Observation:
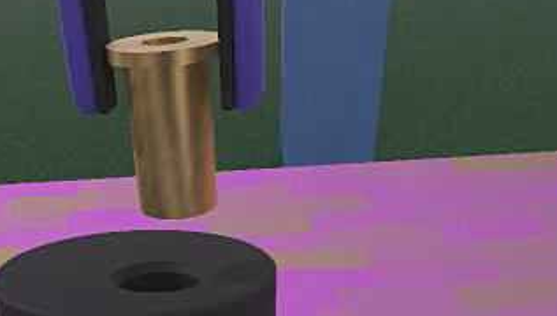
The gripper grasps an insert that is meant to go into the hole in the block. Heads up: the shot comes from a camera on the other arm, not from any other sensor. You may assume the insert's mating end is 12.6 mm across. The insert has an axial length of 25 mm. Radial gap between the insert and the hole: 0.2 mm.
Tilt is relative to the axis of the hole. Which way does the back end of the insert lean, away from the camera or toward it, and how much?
Toward the camera, 8 degrees.

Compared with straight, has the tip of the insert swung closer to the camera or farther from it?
farther

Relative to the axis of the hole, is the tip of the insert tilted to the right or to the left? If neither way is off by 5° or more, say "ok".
ok

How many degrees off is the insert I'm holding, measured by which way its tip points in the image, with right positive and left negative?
3°

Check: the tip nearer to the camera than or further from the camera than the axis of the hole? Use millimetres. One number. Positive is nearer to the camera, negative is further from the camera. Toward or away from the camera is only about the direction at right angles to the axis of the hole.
-4.6

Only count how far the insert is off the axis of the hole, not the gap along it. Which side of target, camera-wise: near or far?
Far.

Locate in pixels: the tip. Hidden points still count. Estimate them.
[178, 204]

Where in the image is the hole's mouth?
[159, 276]

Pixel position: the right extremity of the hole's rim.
[199, 274]

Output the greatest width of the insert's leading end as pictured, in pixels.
77 px

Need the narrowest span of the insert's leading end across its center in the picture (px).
27 px

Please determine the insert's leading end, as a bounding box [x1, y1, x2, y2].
[140, 191, 217, 219]

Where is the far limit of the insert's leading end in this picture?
[177, 191]

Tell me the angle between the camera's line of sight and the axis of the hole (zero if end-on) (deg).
72°

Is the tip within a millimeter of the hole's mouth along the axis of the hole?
No

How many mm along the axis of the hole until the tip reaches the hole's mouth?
10.5 mm

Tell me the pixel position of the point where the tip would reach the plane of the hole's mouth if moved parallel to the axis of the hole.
[180, 266]

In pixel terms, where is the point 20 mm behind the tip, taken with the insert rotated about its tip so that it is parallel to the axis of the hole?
[173, 72]
